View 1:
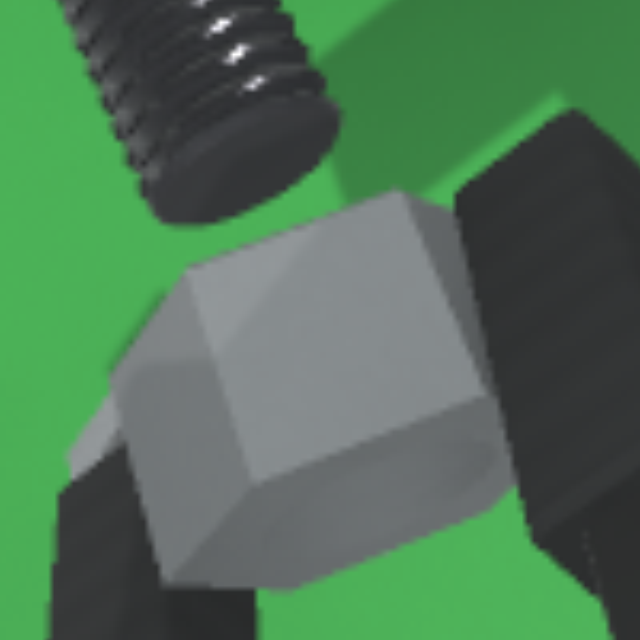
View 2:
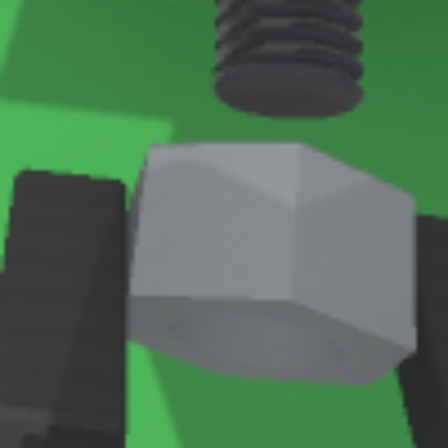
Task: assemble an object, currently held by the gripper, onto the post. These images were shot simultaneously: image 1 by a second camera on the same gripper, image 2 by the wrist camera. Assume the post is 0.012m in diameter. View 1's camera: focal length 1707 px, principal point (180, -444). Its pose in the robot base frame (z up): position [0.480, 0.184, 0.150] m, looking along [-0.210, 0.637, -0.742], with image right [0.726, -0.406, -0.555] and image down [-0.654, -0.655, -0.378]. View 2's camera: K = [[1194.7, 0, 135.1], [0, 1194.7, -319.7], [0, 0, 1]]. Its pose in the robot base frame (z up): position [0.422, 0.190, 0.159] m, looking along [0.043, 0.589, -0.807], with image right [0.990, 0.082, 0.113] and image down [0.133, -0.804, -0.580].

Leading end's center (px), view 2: (266, 192)
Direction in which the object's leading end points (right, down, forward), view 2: [0.15, -0.74, 0.66]
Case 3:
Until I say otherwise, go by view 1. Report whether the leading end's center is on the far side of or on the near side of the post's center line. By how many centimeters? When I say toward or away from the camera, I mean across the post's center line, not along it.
Far side, 0.23 cm
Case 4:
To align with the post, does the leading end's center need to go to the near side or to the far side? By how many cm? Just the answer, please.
Near side, 0.23 cm
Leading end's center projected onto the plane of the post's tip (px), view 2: (267, 103)
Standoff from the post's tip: 0.66 cm
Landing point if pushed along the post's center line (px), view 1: (253, 186)
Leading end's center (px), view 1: (307, 297)
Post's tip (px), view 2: (287, 97)
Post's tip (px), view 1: (250, 170)
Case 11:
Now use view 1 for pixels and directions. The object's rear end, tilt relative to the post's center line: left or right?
Left
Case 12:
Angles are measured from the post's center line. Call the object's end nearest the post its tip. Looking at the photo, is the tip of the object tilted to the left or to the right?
To the right.
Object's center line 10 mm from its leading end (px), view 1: (379, 495)
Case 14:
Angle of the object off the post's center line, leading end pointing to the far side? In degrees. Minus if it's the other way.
3
